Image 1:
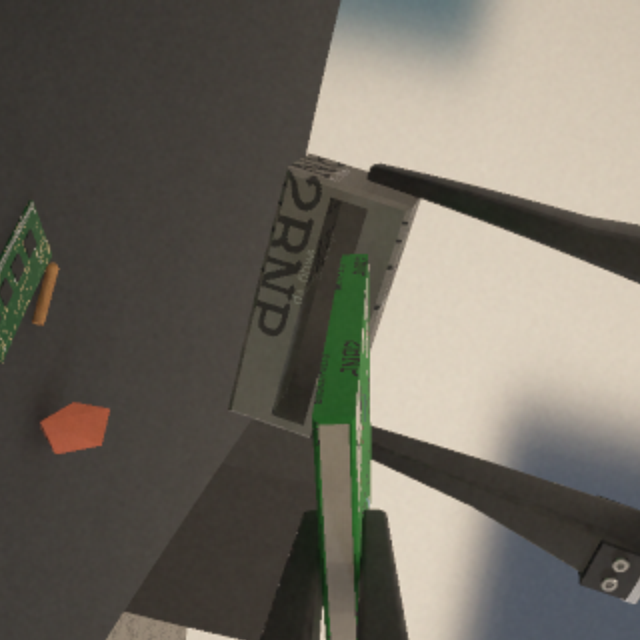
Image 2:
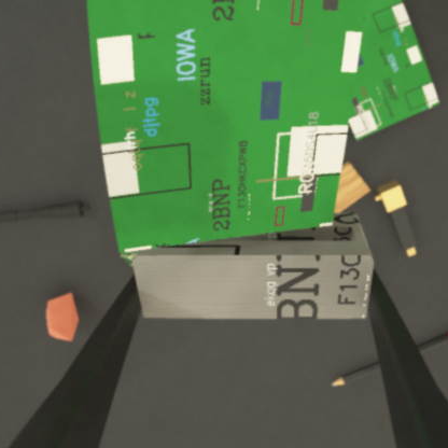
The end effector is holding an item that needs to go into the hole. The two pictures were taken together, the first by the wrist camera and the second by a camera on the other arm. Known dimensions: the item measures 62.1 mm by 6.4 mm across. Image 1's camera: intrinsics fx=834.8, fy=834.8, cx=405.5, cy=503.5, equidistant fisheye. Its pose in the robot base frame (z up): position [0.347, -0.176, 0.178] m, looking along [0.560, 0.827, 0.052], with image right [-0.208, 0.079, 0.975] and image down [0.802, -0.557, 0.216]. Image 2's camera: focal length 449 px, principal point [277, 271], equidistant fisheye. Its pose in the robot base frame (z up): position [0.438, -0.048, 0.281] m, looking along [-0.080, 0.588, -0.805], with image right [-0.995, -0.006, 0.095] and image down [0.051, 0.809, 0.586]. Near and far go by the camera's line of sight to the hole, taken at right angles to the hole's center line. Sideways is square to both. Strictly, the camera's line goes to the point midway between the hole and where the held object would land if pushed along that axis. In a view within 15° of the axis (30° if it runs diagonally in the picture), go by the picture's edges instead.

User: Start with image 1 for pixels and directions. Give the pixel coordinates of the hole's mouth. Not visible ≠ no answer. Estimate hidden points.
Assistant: [315, 317]
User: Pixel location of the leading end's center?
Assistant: [357, 369]
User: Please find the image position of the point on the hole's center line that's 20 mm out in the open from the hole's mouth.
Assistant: [296, 346]
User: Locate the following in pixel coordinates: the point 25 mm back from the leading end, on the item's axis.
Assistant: [354, 412]
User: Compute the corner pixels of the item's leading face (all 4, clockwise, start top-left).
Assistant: [344, 255], [365, 254], [369, 472], [350, 473]
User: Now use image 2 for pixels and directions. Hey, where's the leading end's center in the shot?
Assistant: [227, 232]
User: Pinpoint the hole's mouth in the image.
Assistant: [253, 233]
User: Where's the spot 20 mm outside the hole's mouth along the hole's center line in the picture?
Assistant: [252, 175]
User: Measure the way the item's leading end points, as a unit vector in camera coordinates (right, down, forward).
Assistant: [-0.07, 0.75, 0.65]
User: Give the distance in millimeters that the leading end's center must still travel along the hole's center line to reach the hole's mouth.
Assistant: 8.2 mm
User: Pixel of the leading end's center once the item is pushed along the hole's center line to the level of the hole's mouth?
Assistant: [229, 257]
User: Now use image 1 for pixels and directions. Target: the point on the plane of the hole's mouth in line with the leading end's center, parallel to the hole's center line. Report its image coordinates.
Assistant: [363, 357]
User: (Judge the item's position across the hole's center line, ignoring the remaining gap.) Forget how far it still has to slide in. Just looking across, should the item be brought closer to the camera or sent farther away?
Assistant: closer
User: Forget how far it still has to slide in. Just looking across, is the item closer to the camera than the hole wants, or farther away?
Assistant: farther away
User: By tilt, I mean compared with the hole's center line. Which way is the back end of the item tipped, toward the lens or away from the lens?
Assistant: Toward the lens
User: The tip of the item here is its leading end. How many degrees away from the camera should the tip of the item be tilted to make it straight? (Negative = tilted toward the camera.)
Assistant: -6°
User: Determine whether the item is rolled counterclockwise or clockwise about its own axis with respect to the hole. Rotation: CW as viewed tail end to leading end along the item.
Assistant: Counterclockwise
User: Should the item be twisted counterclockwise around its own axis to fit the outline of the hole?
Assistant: No
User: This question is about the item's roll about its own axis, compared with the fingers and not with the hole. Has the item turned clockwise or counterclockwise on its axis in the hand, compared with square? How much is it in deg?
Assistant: 0 degrees
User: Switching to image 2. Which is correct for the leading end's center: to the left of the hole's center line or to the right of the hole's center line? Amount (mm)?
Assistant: 7.9 mm left
